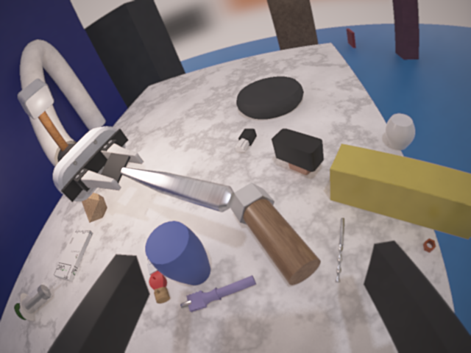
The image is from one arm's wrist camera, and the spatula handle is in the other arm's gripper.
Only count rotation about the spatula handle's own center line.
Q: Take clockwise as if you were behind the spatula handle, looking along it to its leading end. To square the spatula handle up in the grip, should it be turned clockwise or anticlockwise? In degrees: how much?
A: 19.4° anticlockwise

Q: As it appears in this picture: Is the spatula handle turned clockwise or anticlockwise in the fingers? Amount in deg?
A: 19.4° anticlockwise

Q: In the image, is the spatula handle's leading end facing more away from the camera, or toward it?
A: toward
